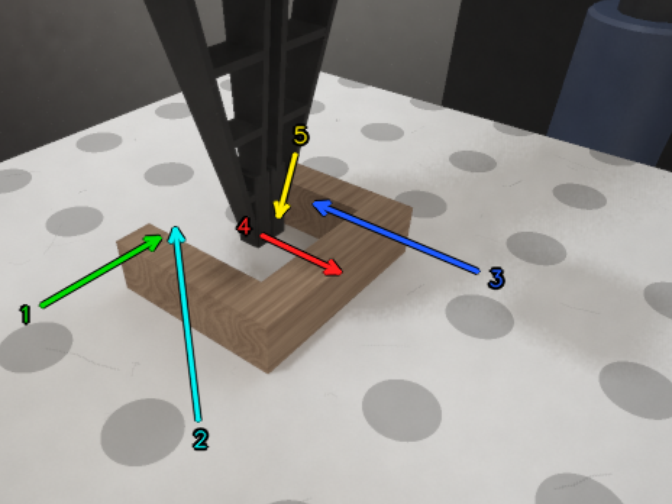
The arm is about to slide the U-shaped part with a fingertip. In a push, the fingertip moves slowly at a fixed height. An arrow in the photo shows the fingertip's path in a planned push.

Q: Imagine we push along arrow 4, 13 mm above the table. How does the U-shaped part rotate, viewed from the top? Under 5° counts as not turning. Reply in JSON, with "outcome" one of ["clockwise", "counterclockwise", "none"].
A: {"outcome": "none"}

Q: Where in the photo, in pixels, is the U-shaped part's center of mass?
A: [287, 254]

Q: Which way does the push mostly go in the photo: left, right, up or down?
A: right
